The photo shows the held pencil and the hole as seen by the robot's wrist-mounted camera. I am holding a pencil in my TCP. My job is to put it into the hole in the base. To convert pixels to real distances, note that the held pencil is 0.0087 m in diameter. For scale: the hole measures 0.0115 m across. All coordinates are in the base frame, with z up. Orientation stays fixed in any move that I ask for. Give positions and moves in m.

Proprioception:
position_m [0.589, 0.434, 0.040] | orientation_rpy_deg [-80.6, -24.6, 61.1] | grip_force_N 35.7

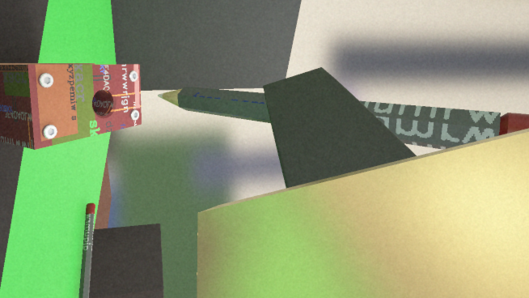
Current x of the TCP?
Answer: 0.589 m
